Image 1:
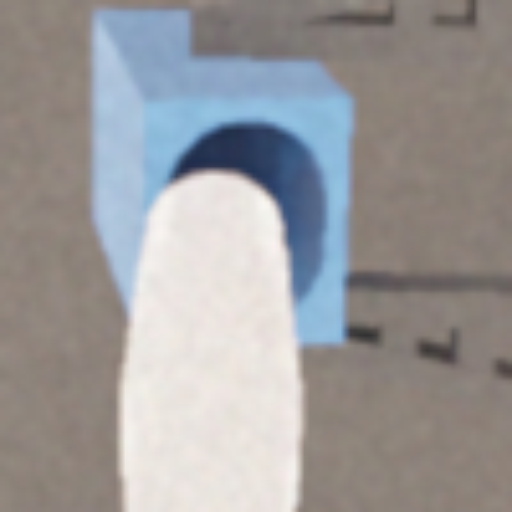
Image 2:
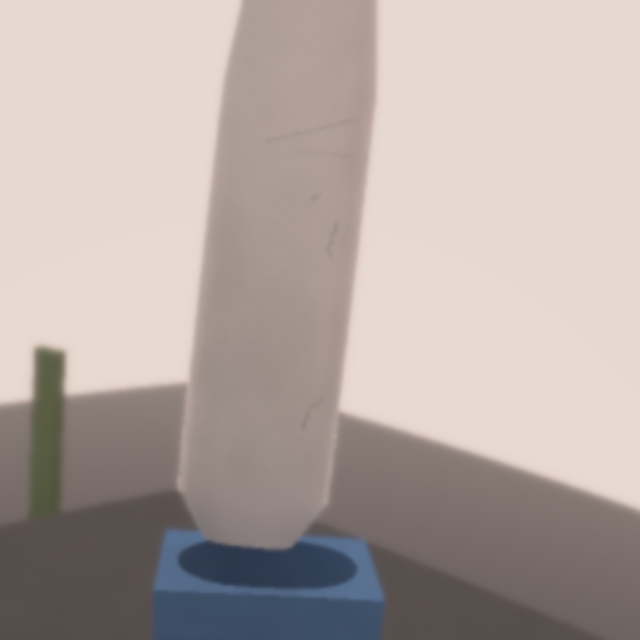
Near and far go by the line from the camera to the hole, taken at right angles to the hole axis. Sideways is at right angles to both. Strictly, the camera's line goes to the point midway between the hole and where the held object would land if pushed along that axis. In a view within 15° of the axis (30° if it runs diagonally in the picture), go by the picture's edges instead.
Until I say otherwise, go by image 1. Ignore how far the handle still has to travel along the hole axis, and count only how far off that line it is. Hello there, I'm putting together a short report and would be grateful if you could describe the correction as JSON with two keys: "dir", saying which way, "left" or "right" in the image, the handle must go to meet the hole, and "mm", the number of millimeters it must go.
{"dir": "right", "mm": 3.0}
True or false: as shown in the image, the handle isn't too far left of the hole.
False
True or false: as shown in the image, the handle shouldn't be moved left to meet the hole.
True
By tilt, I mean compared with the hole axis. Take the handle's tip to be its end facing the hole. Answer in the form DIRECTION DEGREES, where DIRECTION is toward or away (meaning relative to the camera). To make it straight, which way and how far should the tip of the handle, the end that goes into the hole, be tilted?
toward 7
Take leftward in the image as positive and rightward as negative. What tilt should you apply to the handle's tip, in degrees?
6°
